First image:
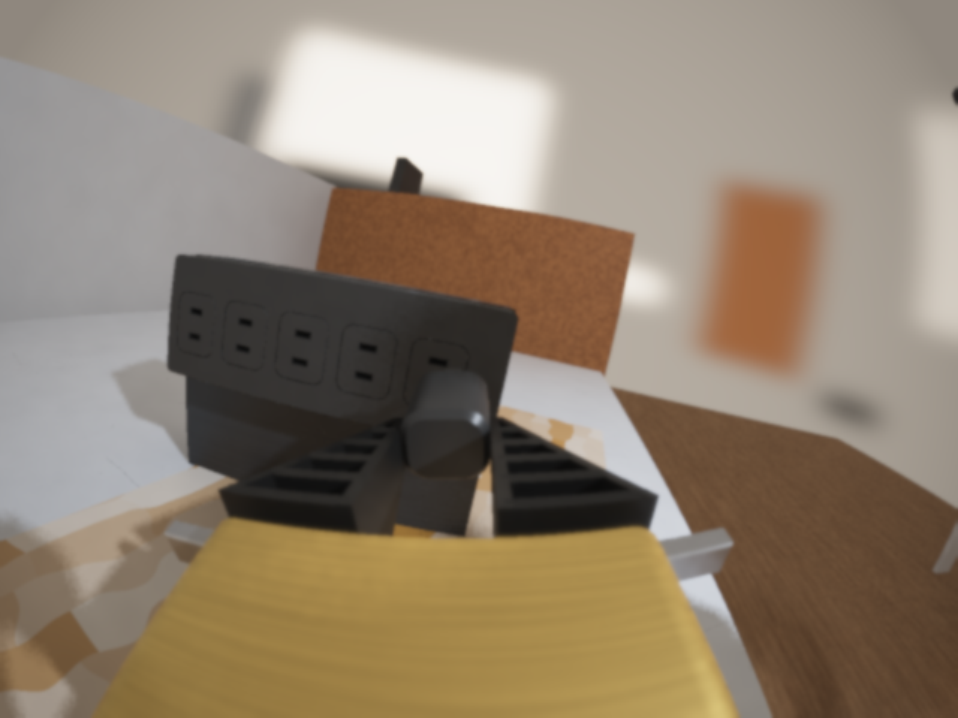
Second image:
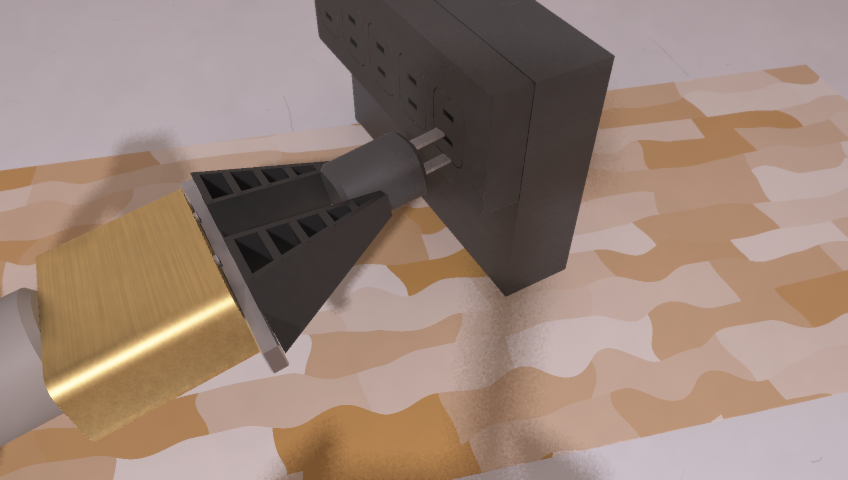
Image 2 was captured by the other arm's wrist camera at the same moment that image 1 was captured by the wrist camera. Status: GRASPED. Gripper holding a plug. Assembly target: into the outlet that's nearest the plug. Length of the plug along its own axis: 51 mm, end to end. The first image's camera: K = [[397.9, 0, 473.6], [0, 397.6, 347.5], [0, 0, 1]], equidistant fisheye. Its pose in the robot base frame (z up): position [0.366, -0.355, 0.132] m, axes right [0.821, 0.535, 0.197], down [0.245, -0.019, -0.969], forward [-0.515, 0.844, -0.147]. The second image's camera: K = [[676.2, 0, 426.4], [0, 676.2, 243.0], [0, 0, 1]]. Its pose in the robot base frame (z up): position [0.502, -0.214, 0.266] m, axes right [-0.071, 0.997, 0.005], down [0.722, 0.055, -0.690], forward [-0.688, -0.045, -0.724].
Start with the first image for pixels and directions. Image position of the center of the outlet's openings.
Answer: [435, 376]

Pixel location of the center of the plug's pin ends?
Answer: [454, 384]

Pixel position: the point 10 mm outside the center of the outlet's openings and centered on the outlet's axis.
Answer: [433, 382]

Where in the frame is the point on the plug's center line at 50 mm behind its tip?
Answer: [445, 448]

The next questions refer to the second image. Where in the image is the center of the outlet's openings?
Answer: [447, 128]

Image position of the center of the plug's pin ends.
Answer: [444, 144]

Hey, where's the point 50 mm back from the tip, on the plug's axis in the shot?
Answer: [337, 198]

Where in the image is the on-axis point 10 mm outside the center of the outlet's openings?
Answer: [427, 135]

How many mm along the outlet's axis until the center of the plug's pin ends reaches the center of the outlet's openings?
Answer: 6.6 mm

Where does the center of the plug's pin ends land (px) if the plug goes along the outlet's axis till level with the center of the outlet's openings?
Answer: [458, 139]

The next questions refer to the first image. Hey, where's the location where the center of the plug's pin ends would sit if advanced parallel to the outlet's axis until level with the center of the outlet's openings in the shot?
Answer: [454, 380]

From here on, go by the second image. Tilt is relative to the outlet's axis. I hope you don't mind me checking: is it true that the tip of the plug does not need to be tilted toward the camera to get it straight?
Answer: Yes

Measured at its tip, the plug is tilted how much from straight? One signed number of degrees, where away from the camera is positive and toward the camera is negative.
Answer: -6°

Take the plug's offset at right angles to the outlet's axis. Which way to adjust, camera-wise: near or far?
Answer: Far.

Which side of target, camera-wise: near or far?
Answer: Near.

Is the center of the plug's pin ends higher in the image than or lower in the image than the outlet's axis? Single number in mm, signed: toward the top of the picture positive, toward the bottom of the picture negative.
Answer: -5.7

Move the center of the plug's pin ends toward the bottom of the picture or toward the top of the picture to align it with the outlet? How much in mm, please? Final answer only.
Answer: up, 5.7 mm

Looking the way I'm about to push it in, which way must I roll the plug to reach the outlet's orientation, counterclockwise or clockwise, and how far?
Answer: Clockwise, 13°.

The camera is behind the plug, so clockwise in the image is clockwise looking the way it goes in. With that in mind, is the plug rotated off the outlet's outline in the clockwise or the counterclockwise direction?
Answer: It's rotated off in the counterclockwise direction.

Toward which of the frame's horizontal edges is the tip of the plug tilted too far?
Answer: Toward the top edge
